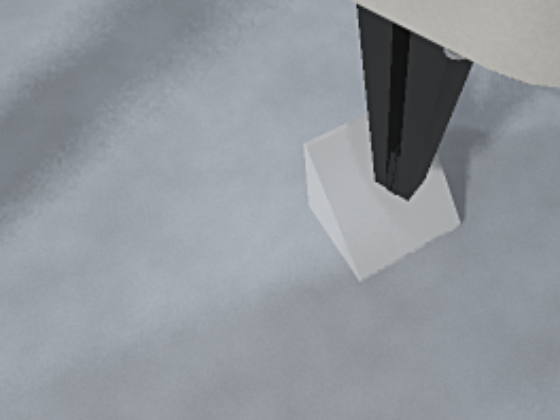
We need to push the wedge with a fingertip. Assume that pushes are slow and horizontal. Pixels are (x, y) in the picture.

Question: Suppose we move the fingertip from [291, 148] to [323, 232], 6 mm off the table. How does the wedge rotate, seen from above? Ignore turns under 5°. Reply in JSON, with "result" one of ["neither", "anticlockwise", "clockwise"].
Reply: {"result": "anticlockwise"}
